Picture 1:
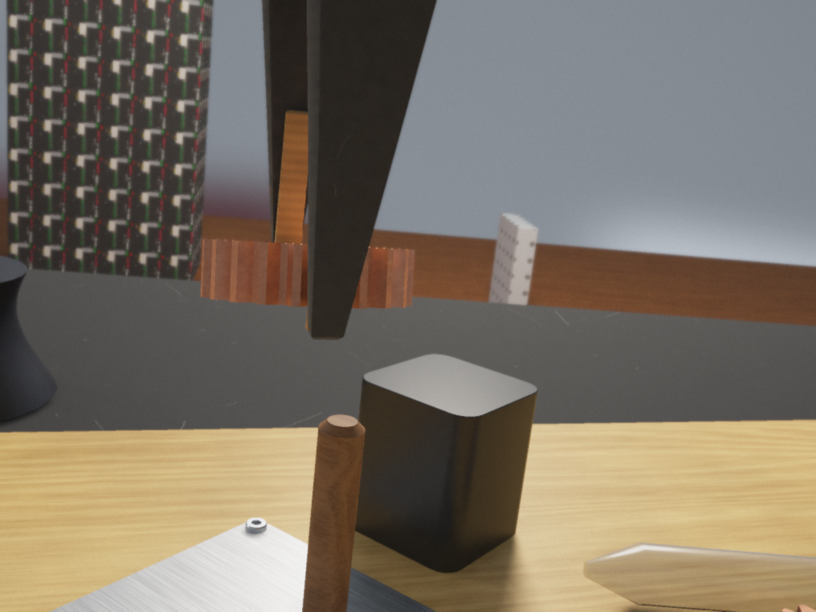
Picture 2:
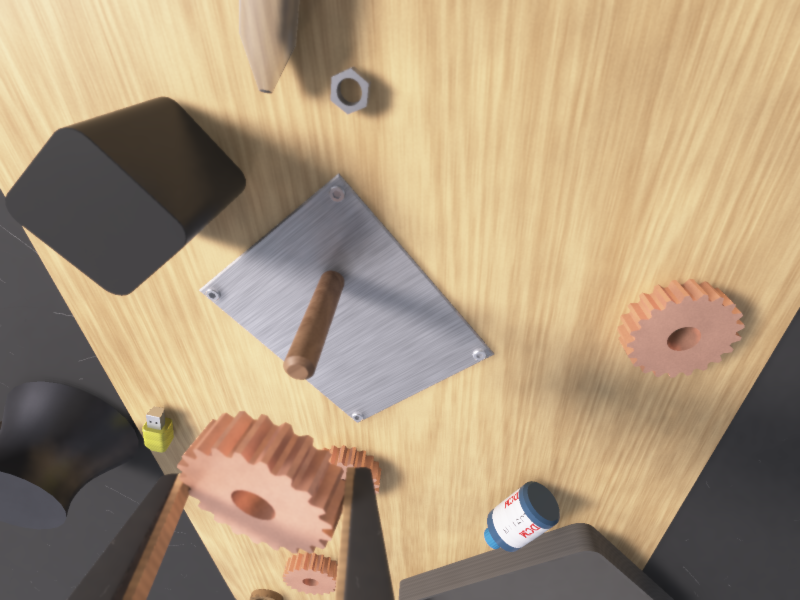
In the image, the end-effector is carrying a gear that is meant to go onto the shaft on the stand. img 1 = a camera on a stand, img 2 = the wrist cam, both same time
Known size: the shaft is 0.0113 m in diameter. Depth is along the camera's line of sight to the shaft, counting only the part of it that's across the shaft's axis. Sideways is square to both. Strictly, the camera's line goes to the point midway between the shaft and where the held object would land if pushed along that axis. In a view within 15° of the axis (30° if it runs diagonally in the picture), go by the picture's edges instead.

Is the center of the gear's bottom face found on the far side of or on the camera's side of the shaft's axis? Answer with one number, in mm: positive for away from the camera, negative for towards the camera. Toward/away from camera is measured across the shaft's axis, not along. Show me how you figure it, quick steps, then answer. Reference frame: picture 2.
Picture 2: leading end at (275, 466), shaft at (297, 372)
Picture 1: leading end at (307, 299), shaft at (342, 420)
Let g be the gap along the axis, d the offset away from picture 2's camera, and s the offset to the right in picture 2
s ≈ 4.0 mm
In picture 2 it looks 28.4 mm out along the axis: 0.73 g + 0.68 d - 0.01 s = 28.4
In picture 1 it looks -10.6 mm across the axis (right is positive): -0.99 d - 0.15 s = -10.6
Solving: g = 29.5 mm, d = 10.1 mm
Final answer: 10.1
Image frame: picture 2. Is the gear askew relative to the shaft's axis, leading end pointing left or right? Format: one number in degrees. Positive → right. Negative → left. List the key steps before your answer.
Leading end at (275, 466)
10 mm back along its center line: (258, 497)
If it were straight, that would be at (264, 498)
The difference has a component of 6.8 px left
At about 3.59 px/mm, that's 6.8 / 3.59 = 1.9 mm
Its tail end leans asin(1.9 / 10) = 11° that way, so its leading end points right
Final answer: 11
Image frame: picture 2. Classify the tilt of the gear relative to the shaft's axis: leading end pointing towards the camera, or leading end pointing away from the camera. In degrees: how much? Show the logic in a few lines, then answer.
Leading end at (275, 466)
10 mm back along its center line: (258, 497)
If it were straight, that would be at (264, 498)
The difference has a component of 1.5 px away from the camera
At about 1.9 px/mm, that's 1.5 / 1.9 = 0.8 mm
Its tail end leans asin(0.8 / 10) = 5° that way, so its leading end points towards the camera
Final answer: towards, 5°
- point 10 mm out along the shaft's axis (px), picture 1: (346, 381)
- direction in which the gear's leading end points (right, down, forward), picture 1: [-0.05, 1.00, 0.06]
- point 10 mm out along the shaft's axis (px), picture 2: (289, 393)
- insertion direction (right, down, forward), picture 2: [0.07, -0.56, 0.82]
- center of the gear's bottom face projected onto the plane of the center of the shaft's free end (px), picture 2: (301, 394)
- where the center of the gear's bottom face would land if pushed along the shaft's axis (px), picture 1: (297, 420)
